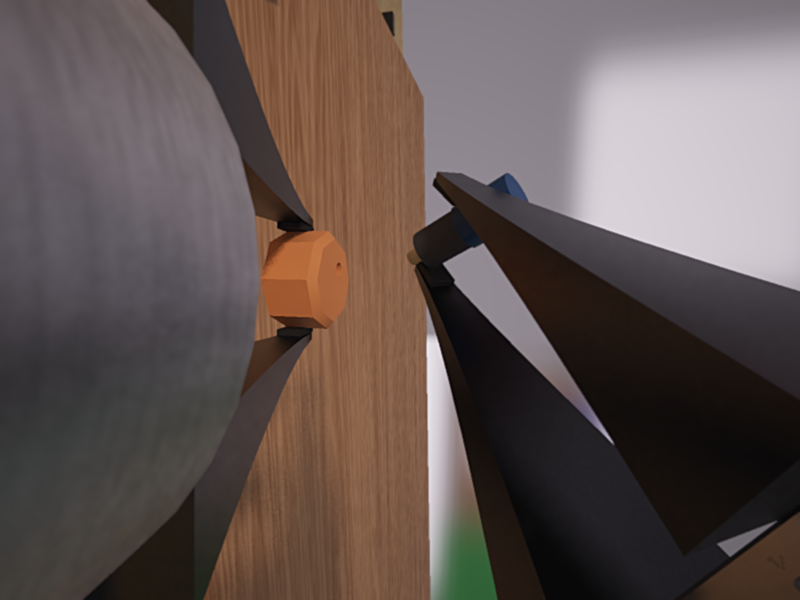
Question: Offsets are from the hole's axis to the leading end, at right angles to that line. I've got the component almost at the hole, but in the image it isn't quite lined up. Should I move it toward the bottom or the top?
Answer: bottom

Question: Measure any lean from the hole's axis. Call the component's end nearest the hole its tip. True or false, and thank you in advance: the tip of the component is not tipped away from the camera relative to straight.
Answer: False

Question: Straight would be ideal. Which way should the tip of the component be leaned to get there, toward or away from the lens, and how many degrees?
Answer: Toward the lens, 23°

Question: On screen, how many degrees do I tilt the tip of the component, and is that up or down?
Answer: 26°, up
